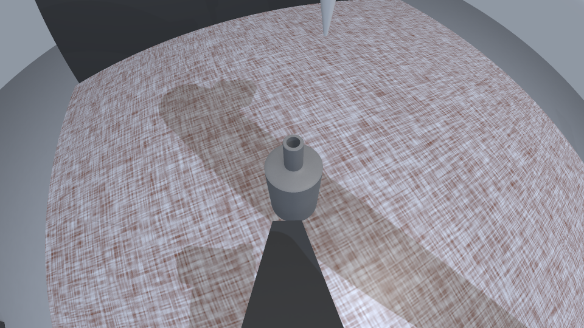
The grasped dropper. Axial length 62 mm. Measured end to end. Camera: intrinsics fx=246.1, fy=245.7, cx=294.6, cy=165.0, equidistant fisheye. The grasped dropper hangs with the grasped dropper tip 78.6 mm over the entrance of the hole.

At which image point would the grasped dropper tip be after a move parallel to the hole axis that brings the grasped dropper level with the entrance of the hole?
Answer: (315, 142)

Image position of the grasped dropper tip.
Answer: (325, 35)

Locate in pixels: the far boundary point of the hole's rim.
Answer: (293, 136)

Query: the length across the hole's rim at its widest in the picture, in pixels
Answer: 14 px

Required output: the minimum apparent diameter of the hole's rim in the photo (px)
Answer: 11 px

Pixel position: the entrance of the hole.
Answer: (293, 142)

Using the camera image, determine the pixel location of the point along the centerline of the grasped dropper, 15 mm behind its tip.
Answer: (327, 4)

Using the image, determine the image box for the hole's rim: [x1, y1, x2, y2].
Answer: [286, 136, 300, 147]

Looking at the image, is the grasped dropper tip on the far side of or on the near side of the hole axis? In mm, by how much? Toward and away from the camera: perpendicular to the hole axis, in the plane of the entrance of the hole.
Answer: Far side, 1.1 mm

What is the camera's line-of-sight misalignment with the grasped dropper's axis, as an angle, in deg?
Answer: 69°

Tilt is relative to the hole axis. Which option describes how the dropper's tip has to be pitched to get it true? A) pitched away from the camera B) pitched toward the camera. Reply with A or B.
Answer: A

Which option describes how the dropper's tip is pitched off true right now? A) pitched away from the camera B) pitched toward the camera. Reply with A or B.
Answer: B
